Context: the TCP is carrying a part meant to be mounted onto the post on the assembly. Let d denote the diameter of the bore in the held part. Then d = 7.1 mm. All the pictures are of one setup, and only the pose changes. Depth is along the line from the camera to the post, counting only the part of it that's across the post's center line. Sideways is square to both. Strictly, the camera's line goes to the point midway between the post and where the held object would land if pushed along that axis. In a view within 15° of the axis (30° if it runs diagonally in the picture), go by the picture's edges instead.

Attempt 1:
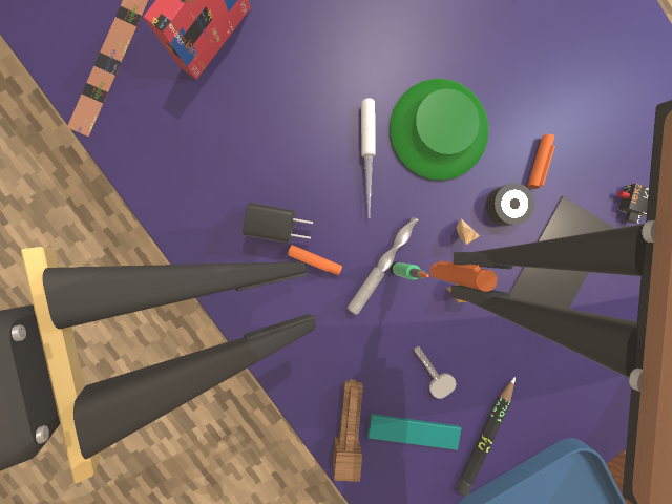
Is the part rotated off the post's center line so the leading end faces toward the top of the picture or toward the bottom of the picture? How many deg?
1° up

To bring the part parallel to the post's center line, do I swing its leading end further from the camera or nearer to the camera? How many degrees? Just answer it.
0°

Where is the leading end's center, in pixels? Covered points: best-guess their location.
(437, 270)

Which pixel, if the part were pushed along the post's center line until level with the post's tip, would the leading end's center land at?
(429, 269)

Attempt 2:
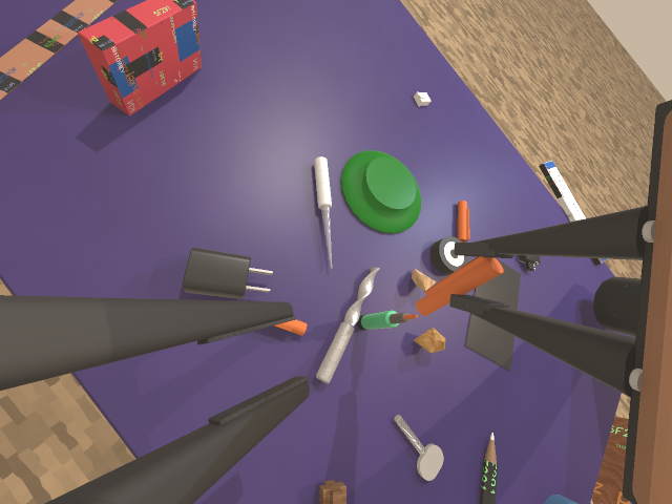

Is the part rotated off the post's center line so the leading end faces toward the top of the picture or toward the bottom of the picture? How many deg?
17° down

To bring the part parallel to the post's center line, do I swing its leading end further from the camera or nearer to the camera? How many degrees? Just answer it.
11° further

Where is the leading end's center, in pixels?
(422, 308)

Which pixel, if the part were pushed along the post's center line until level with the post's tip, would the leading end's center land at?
(414, 309)

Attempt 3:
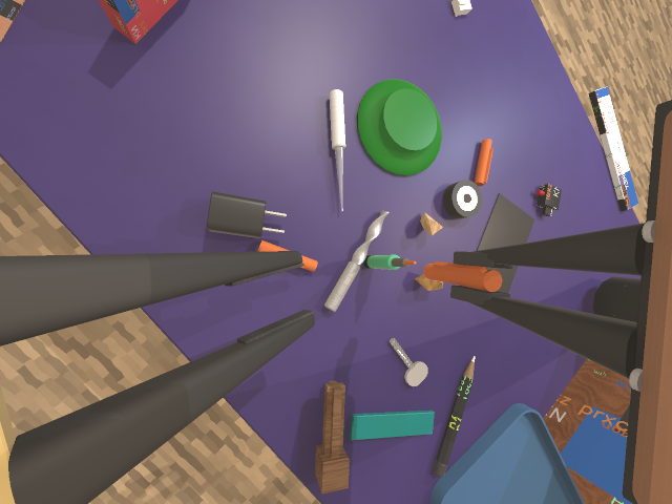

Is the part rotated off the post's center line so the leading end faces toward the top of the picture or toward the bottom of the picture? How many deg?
3° up

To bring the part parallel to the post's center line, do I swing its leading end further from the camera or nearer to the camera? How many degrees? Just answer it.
6° nearer

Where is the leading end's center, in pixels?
(430, 271)

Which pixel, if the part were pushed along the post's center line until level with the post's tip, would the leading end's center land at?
(415, 270)

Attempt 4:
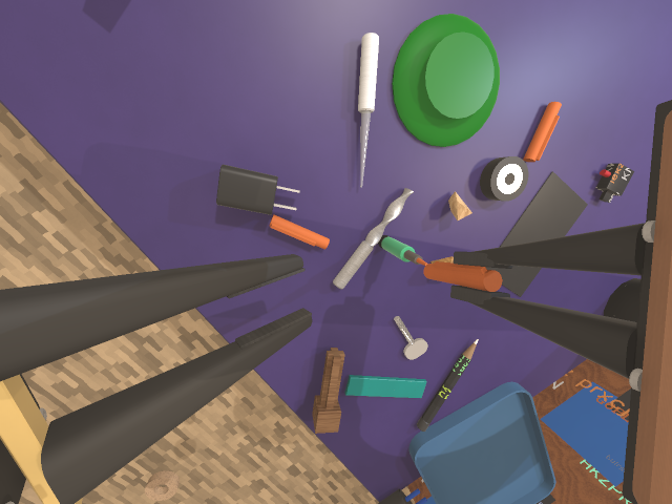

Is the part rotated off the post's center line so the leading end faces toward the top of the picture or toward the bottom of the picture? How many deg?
12° down

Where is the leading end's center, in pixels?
(430, 271)

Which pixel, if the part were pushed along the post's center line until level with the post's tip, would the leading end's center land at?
(425, 268)

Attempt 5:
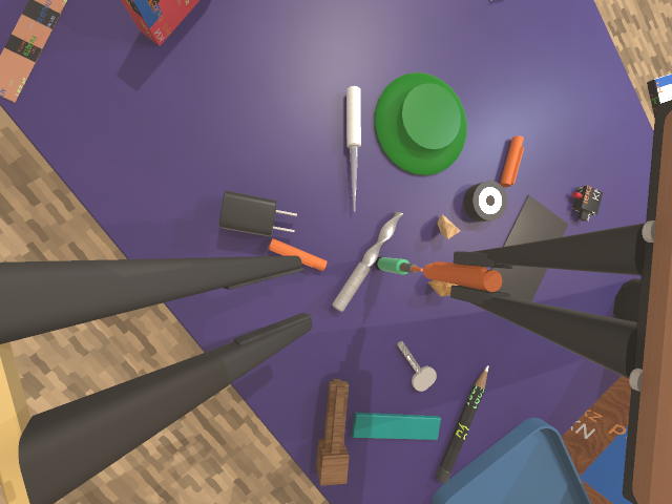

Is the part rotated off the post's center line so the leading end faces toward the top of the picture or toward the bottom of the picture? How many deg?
0°

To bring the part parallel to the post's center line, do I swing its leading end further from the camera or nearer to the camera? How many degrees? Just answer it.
0°

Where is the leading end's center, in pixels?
(430, 271)

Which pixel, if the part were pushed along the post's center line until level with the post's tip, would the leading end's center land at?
(421, 269)

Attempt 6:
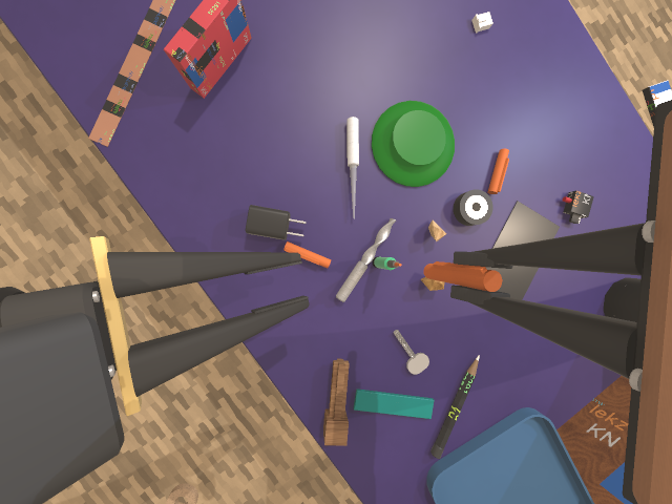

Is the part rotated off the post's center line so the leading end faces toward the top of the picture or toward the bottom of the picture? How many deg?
1° up

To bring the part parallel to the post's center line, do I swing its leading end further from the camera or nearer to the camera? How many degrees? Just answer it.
7° further

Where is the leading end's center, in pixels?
(430, 271)

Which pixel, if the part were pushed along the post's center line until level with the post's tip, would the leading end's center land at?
(400, 267)

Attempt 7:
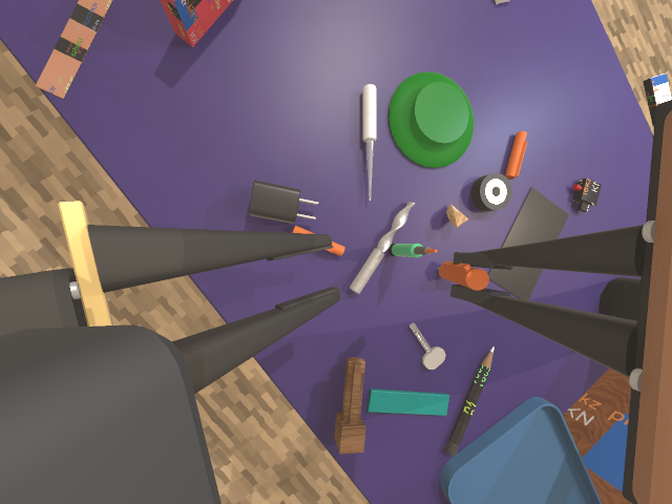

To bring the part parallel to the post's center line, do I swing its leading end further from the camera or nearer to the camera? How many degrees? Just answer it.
20° nearer

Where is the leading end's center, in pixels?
(446, 271)

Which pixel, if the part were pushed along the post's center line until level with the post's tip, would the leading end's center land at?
(423, 268)

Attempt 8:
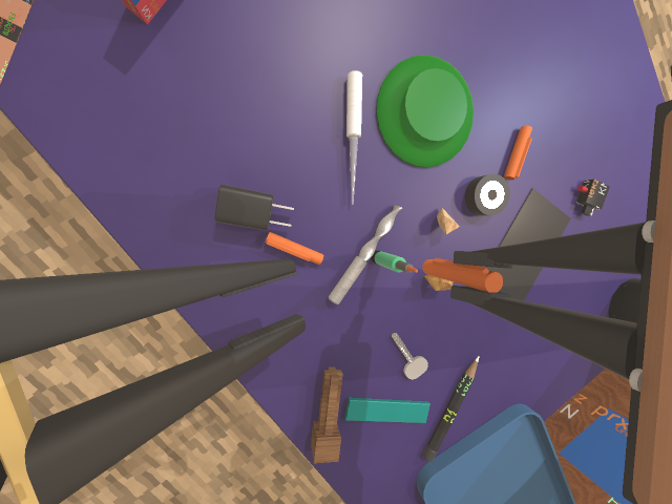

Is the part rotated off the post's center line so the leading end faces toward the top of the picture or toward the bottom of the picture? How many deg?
2° down

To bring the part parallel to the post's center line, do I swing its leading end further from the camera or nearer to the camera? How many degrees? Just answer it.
2° further

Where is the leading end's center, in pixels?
(429, 266)

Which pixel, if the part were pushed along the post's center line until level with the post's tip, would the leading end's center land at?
(420, 264)
